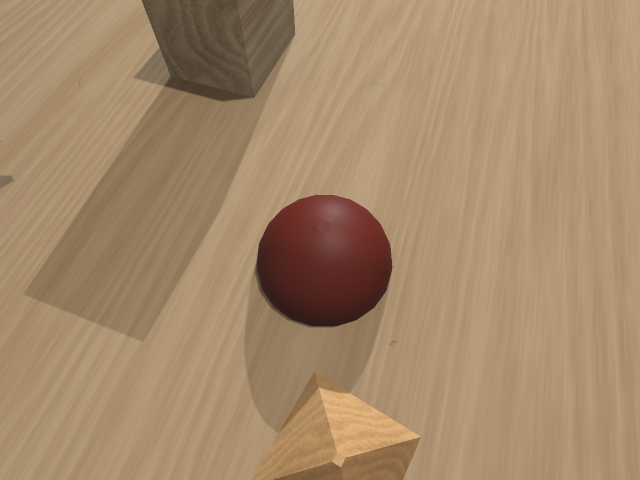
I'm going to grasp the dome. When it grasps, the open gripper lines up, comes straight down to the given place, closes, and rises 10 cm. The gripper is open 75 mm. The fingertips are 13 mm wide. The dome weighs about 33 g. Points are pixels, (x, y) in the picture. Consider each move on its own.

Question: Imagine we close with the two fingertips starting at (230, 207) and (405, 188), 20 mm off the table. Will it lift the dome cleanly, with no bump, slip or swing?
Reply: No.

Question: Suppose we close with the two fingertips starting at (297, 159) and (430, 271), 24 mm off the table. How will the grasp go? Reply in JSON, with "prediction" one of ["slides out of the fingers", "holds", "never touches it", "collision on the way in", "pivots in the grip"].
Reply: {"prediction": "slides out of the fingers"}
